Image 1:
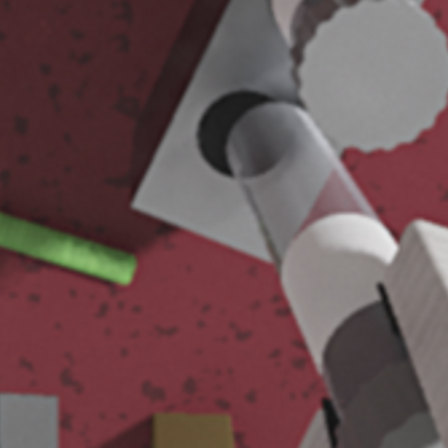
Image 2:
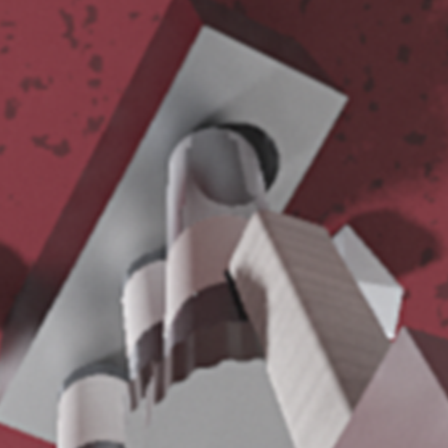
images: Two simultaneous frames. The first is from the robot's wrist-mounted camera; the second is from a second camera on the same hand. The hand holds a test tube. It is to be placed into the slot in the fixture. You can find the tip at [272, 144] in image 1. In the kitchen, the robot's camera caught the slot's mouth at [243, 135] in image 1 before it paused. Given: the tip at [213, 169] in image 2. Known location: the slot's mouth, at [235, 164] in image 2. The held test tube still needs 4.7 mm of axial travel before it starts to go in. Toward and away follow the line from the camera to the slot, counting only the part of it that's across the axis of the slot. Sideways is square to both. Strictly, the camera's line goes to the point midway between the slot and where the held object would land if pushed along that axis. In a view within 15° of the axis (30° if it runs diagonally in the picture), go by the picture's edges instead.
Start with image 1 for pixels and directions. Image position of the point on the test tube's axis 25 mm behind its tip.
[299, 194]

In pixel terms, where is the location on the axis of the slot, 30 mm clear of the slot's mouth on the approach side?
[258, 189]

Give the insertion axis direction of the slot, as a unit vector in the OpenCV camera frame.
[-0.03, -0.39, 0.92]

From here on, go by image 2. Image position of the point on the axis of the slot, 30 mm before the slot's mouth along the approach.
[258, 217]

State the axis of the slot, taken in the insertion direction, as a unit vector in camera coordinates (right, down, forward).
[0.04, -0.36, 0.93]

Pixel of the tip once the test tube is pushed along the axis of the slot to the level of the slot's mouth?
[211, 162]

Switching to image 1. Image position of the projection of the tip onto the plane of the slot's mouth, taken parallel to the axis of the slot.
[269, 137]

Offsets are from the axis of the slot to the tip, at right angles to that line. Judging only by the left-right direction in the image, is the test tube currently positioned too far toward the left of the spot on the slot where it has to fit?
No

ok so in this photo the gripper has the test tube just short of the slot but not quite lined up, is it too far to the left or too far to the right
too far to the right

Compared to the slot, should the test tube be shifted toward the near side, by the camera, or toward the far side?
Toward the near side, 2.2 mm.

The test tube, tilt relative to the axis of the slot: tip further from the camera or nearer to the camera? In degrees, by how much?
3.8° nearer

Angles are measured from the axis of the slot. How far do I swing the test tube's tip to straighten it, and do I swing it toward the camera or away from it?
3.8°, away from the camera

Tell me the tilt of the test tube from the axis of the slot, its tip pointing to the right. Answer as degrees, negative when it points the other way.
-4.7

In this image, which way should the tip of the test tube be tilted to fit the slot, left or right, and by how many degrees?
Right, 4.7 degrees
